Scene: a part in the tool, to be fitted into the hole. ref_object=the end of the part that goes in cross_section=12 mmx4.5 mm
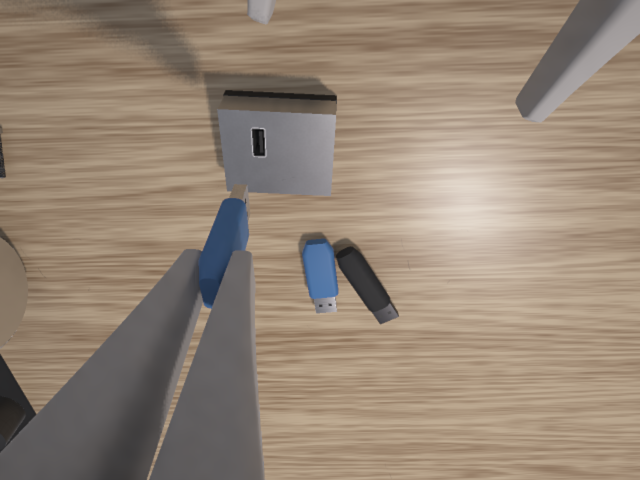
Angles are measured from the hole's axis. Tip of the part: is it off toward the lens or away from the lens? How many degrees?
Away from the lens, 2.3°
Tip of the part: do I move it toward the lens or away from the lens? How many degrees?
Toward the lens, 2.3°
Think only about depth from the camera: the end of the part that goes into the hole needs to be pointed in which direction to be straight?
Toward the camera
